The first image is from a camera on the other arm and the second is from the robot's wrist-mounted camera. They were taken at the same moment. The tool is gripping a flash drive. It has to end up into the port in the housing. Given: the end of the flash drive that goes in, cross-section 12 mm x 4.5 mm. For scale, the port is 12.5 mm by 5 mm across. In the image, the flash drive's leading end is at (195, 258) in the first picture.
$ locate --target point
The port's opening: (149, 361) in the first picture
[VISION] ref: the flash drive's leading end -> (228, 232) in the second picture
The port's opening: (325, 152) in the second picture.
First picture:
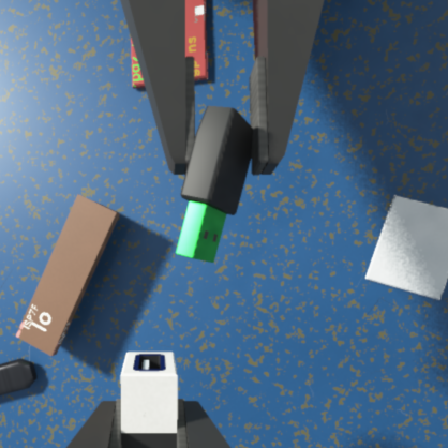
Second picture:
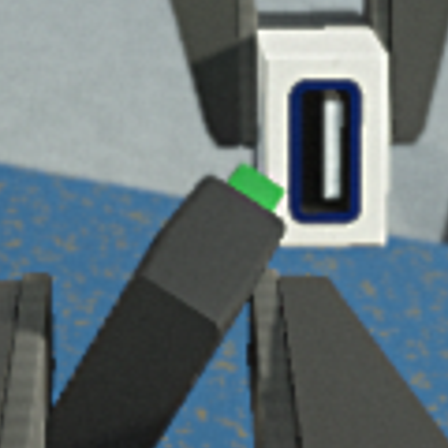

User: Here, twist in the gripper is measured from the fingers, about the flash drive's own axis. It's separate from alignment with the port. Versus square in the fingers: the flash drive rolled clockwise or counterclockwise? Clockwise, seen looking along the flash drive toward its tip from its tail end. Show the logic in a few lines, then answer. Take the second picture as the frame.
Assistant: Across its tip, its midline runs from (206, 218) to (251, 247)
Square in the fingers, that would run from (202, 231) to (255, 234)
So it's rolled about 30° clockwise
Answer: Clockwise
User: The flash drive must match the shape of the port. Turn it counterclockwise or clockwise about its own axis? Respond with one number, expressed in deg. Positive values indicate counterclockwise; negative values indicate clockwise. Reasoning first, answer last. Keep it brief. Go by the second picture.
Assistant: Across its tip, its midline runs from (206, 218) to (251, 247)
Matched to the port, that would run from (202, 231) to (255, 234)
So it's rolled about 30° clockwise
Answer: 30
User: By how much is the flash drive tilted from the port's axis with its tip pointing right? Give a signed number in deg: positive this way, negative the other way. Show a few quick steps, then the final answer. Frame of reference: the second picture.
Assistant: Tip at (228, 232)
30 mm back along its center line: (131, 379)
If it were straight, that would be at (247, 383)
The difference has a component of 111.9 px left
At about 15.54 px/mm, that's 111.9 / 15.54 = 7.2 mm
Its tail end leans asin(7.2 / 30) = 14° that way, so its tip points right
Answer: 14
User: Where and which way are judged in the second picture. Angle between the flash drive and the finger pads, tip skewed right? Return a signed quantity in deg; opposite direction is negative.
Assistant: 14
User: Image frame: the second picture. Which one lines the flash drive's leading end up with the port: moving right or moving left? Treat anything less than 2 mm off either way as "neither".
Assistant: Right
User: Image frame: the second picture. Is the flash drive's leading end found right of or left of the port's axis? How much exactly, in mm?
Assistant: 10.2 mm left
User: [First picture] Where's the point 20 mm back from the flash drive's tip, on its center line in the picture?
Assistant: (218, 171)
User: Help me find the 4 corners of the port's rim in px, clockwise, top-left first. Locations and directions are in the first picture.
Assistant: (140, 355), (160, 355), (160, 369), (137, 369)
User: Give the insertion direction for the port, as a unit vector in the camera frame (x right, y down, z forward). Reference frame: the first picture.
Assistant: [0.00, 0.99, 0.11]
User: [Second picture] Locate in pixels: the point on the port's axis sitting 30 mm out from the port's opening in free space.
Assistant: (363, 254)
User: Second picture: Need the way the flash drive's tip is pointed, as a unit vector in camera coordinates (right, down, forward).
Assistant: [0.21, -0.13, 0.97]
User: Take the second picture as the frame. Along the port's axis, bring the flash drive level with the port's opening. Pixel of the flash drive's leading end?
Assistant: (219, 153)
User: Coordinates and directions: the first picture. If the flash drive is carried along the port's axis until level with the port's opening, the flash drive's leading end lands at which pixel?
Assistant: (194, 361)
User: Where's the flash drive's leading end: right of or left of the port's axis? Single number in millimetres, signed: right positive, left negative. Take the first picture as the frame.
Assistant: 10.5
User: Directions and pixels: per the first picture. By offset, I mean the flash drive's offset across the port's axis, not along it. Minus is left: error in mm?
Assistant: 10.5 mm
